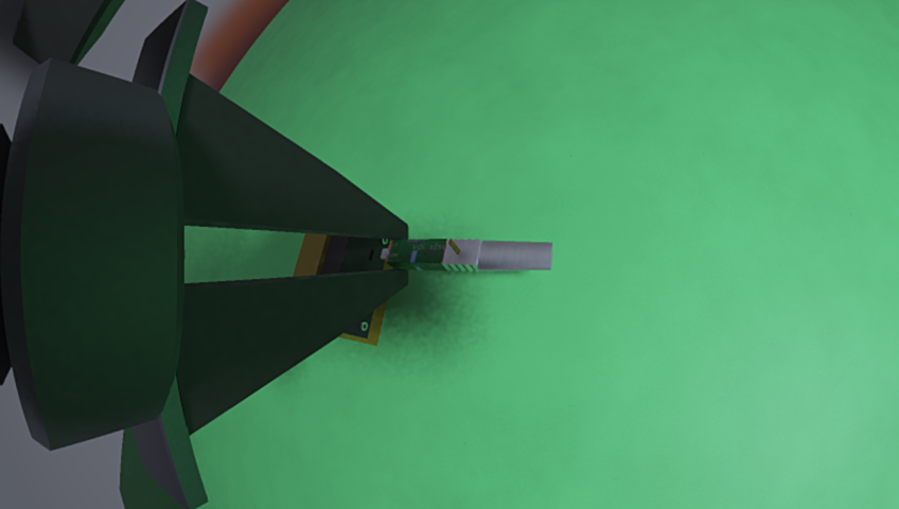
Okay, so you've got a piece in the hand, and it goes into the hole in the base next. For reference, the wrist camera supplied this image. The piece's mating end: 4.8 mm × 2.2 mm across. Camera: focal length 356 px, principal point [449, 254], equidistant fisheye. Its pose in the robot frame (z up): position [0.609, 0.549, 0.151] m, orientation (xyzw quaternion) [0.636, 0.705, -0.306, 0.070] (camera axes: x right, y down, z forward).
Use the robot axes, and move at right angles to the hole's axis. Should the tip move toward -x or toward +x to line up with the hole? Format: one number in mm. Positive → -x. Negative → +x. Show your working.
Move toward the bottom of the picture ≈ 0.4 mm, along [0.94, 0.00, -0.34]
Move further from the camera ≈ 1.2 mm, along [-0.34, 0.00, -0.94]
x: 0.4 × 0.94 + 1.2 × -0.34 = 0.0 mm
Answer: 0.0
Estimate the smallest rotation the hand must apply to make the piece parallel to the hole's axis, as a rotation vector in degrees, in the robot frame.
[6, 0, -2]
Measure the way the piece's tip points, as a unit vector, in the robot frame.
[0.04, -0.99, 0.11]
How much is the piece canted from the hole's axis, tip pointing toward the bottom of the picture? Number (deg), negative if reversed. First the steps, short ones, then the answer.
Tip at [382, 254]
50 mm back along its center line: [485, 255]
If it were straight, that would be at [479, 254]
The difference has a component of 0.6 px toward the bottom of the picture
At about 2.53 px/mm, that's 0.6 / 2.53 = 0.2 mm
Its tail end leans asin(0.2 / 50) = 0° that way
Answer: 0
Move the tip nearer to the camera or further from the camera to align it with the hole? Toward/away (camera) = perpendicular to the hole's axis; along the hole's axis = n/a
further
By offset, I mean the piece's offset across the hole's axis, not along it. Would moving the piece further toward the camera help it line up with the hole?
No
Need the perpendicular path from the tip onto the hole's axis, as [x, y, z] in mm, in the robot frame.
[-0.1, 0.0, -1.3]
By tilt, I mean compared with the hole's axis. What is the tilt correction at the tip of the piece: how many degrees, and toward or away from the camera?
7° away from the camera
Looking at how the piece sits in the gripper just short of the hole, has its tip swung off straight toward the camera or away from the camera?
Its tip has swung 7° toward the camera.
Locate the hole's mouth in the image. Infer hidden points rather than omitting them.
[371, 255]
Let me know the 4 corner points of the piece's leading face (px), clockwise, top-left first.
[382, 248], [385, 250], [382, 260], [380, 257]
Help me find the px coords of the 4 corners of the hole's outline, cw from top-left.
[371, 249], [374, 250], [371, 260], [368, 259]
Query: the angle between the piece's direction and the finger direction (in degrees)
84
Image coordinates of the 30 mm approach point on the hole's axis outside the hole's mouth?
[421, 255]
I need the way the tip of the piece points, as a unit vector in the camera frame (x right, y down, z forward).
[-0.91, -0.01, 0.42]
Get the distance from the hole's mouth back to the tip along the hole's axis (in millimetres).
8.6
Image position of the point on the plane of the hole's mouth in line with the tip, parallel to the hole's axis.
[369, 254]
